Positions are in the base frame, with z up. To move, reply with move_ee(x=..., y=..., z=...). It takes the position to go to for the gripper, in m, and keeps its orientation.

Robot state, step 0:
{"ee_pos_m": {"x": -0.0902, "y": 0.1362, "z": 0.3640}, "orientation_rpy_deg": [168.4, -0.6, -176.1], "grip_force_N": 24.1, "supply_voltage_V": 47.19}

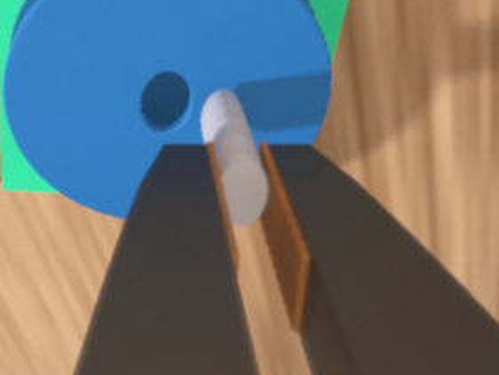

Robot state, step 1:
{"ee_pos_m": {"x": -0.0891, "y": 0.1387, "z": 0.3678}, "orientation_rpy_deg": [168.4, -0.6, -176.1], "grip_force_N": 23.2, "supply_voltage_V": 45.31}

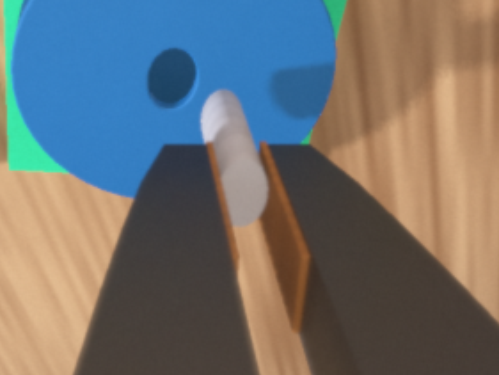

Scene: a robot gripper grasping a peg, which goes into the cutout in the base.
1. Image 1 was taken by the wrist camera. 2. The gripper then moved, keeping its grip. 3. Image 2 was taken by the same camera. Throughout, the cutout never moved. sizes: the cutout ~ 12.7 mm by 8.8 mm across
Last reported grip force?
23.2 N

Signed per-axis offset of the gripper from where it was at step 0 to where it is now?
{"x": 0.0011, "y": 0.0025, "z": 0.0038}
